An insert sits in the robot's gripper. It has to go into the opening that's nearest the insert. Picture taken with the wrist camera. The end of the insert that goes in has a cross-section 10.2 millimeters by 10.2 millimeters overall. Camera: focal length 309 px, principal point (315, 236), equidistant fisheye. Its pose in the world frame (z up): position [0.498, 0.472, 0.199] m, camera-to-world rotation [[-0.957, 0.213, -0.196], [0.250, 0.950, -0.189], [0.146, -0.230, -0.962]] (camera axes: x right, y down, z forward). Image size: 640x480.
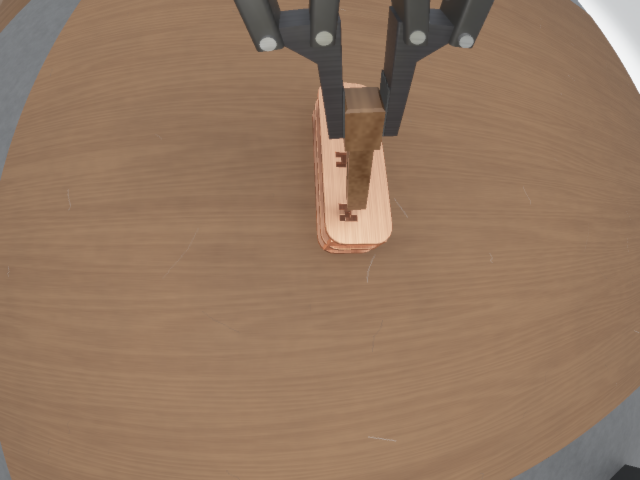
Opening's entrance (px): (348, 212)
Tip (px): (355, 202)
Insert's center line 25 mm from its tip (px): (357, 175)
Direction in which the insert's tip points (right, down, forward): [0.07, 0.41, 0.91]
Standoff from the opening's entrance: 0.011 m
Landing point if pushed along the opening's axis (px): (350, 208)
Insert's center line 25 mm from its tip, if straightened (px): (369, 184)
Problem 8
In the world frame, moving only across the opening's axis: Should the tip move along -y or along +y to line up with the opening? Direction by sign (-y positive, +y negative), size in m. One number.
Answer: -0.002
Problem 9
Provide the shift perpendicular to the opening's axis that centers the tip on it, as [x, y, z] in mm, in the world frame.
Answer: [2.0, 2.0, 0.0]
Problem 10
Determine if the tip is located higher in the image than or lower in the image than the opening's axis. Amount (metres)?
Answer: 0.002 m higher
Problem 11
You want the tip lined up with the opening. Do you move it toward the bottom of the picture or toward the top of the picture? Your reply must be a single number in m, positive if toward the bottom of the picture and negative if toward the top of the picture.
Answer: +0.002
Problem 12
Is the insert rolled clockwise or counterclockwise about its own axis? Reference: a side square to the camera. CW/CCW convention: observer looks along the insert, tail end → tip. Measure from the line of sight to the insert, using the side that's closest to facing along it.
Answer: Counterclockwise
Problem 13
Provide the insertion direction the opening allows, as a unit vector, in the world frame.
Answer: [0.00, 0.00, -1.00]
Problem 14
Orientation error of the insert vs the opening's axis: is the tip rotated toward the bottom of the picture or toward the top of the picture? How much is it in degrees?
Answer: 11° down
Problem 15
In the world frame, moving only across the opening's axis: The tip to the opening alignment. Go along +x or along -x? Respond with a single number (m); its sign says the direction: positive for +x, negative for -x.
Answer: +0.002
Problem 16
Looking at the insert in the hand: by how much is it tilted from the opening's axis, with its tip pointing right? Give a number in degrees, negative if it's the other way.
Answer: +13
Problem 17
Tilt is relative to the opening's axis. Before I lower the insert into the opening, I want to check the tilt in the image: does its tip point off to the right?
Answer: Yes
